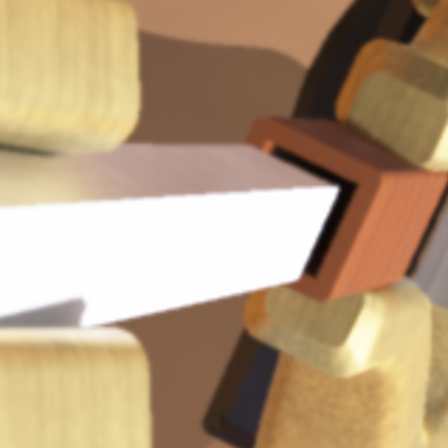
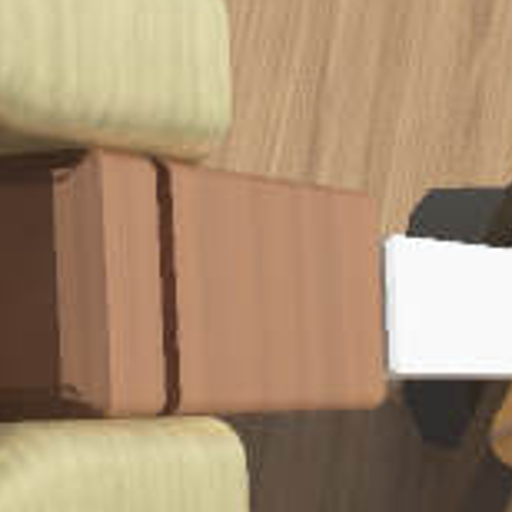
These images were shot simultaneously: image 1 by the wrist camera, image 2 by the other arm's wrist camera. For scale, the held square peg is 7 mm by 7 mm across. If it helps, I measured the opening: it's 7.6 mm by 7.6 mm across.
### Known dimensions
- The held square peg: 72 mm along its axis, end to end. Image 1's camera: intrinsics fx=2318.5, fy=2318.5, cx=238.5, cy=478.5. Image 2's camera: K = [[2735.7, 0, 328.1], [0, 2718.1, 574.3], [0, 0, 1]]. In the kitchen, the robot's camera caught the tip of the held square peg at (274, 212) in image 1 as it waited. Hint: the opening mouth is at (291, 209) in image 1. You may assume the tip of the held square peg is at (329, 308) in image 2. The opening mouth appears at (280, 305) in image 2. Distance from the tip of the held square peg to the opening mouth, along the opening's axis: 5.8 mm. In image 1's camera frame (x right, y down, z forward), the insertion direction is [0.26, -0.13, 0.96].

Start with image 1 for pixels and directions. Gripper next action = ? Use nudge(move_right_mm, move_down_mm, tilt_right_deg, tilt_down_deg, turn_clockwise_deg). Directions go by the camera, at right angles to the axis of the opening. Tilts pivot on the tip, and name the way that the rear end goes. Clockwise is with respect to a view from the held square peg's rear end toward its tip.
nudge(-0.1, -0.1, 0, 0, 0)

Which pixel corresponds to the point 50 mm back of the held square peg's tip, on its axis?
(35, 236)

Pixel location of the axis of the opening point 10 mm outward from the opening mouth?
(257, 212)

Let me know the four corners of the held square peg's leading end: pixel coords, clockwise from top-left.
(251, 145), (338, 187), (297, 278), (211, 235)

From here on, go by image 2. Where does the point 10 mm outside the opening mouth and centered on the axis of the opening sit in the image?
(358, 309)

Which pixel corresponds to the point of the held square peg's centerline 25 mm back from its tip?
(496, 317)

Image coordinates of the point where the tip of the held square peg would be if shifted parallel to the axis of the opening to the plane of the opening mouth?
(283, 305)

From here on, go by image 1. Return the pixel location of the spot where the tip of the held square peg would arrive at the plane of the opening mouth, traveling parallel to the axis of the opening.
(293, 210)

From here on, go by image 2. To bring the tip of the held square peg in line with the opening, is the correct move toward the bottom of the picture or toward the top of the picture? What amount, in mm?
0.0 mm

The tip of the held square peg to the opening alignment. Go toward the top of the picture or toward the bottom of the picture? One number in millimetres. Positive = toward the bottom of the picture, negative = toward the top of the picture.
0.0
